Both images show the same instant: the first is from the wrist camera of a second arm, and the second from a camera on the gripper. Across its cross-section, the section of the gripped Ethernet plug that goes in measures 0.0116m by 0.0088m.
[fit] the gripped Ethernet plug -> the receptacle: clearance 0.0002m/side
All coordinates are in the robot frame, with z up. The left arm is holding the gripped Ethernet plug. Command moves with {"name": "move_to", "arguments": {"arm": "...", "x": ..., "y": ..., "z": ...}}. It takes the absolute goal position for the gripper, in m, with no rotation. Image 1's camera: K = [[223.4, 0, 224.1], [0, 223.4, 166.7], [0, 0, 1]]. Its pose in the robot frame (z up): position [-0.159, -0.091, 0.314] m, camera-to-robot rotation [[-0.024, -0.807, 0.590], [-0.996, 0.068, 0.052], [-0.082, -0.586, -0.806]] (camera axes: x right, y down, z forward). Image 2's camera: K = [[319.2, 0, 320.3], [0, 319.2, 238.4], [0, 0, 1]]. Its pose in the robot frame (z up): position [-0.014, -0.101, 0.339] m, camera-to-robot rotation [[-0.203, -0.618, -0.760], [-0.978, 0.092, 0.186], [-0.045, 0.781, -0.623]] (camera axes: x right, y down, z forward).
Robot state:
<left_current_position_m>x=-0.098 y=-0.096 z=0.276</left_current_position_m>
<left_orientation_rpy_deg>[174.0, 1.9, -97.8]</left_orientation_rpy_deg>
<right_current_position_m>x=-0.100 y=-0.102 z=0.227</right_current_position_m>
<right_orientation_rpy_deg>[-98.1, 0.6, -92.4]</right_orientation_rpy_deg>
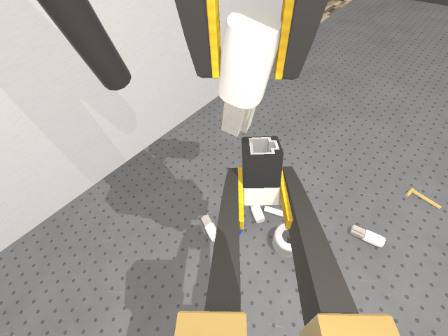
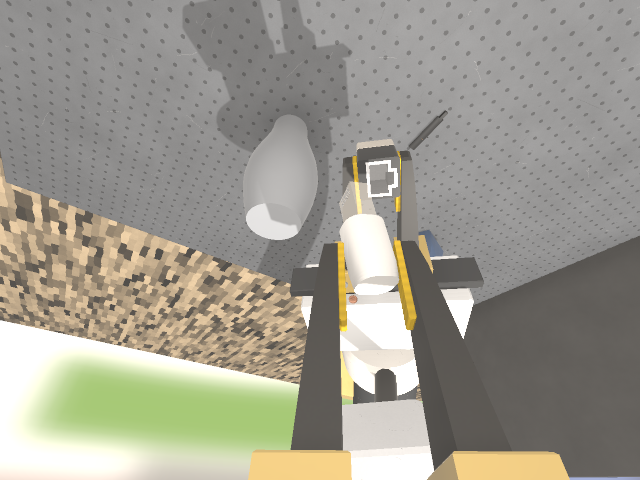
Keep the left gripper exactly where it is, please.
{"name": "move_to", "arguments": {"arm": "left", "x": -0.098, "y": -0.096, "z": 0.276}}
